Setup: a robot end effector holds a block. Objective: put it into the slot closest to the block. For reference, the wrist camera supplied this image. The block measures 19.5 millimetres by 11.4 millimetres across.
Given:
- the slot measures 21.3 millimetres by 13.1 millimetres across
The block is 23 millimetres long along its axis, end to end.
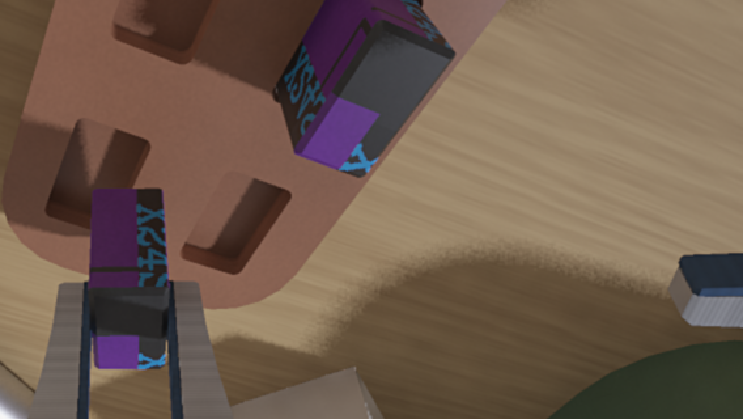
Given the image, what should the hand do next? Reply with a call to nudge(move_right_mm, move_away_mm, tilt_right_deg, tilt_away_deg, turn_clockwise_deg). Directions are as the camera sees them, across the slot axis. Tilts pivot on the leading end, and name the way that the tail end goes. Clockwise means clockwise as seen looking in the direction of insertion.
nudge(-6.3, -4.9, -2, -5, 21)
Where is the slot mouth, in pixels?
(95, 180)
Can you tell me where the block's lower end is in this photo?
(128, 229)
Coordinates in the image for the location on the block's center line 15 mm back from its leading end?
(128, 295)
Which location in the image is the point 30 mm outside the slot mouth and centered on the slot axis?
(81, 300)
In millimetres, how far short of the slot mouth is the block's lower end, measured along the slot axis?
6.8 mm
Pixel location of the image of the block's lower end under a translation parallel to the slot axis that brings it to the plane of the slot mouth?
(129, 206)
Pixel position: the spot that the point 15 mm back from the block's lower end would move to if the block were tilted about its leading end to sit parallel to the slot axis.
(125, 289)
